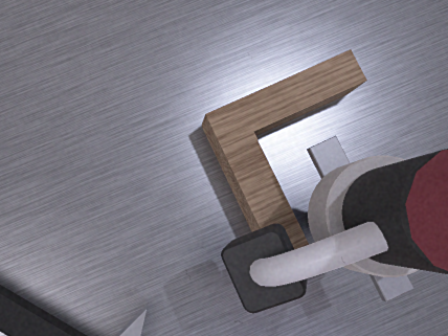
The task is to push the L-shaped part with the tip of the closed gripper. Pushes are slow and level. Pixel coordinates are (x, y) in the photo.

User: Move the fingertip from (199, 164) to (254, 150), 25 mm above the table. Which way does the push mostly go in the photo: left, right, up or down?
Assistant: right

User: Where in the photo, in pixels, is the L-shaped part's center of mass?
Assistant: (271, 144)

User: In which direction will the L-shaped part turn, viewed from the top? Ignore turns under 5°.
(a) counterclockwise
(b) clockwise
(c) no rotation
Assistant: c
